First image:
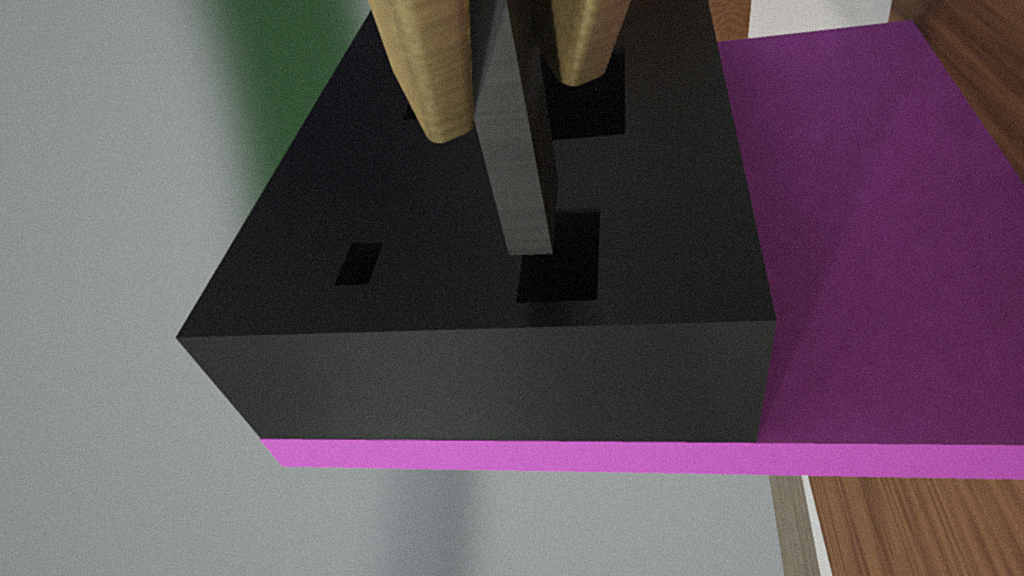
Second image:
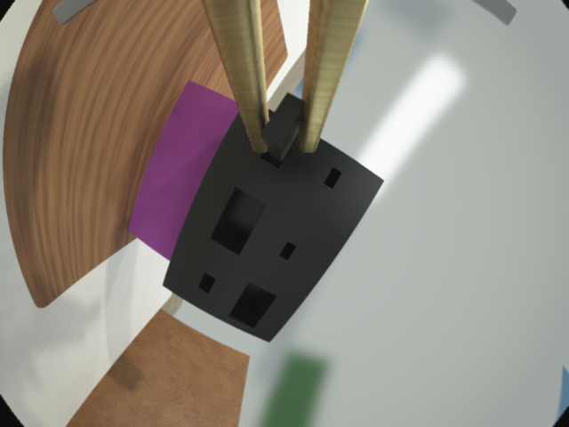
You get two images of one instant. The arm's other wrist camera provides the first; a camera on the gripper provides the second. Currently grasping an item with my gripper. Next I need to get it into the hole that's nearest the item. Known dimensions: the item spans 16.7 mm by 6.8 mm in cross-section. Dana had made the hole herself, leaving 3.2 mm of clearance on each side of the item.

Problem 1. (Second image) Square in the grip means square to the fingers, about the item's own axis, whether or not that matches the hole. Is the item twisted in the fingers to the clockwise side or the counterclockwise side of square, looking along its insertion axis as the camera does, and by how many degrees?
the clockwise side, 30 degrees
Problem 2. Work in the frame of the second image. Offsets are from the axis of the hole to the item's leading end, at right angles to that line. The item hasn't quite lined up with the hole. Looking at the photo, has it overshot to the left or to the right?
It has overshot to the right.
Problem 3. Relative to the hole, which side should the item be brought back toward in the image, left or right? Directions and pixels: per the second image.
Left
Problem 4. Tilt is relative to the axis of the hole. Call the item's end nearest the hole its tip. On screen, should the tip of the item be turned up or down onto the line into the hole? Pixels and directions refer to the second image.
up
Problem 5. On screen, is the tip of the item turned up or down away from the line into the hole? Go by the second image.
down
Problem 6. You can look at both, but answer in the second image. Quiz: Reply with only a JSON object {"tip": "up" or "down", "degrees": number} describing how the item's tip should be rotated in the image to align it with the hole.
{"tip": "up", "degrees": 5}
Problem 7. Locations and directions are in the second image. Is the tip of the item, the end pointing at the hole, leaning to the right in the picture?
No
